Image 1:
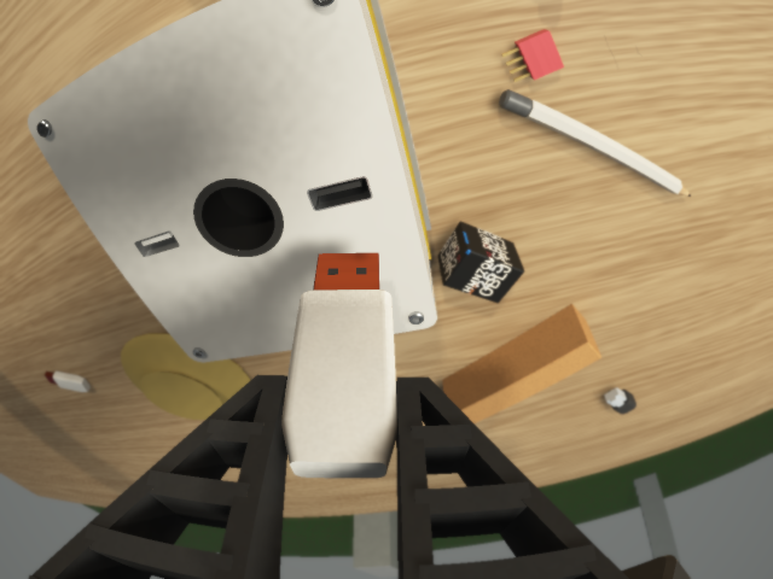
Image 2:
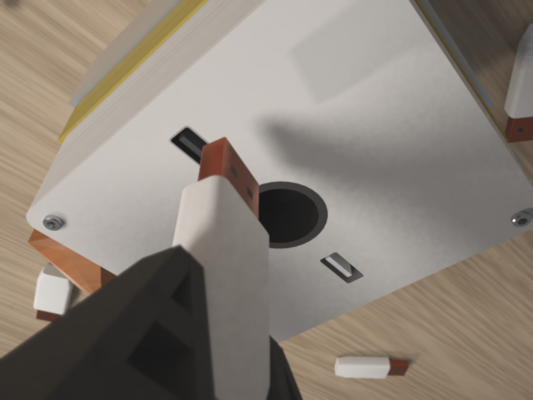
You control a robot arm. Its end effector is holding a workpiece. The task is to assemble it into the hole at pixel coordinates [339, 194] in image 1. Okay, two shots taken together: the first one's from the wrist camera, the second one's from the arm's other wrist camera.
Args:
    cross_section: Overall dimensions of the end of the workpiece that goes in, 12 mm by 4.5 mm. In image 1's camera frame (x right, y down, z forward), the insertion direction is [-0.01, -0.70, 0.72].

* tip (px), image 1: (349, 261)
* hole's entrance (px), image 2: (201, 152)
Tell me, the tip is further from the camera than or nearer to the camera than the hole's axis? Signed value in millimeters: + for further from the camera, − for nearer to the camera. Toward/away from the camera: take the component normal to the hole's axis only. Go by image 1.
8.5
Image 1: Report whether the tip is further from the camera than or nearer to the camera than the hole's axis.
further
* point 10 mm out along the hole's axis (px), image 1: (335, 220)
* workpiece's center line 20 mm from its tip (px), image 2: (224, 252)
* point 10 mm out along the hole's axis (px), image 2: (196, 186)
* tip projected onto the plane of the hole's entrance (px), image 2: (235, 127)
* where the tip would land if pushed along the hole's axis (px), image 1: (351, 228)
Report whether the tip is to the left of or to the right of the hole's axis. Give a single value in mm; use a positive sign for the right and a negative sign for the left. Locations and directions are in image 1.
3.4
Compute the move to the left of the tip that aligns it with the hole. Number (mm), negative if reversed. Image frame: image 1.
3.4
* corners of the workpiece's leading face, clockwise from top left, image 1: (318, 252), (378, 251), (379, 269), (320, 270)
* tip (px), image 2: (231, 165)
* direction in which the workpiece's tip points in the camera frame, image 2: [0.00, -0.68, 0.74]
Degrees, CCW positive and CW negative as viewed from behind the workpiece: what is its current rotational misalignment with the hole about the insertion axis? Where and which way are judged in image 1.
-14°
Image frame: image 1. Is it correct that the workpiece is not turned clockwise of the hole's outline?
No
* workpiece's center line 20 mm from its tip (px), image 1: (344, 338)
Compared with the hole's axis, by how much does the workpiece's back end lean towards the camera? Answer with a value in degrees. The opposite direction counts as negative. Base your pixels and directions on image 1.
0
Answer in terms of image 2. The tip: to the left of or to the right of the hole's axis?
right
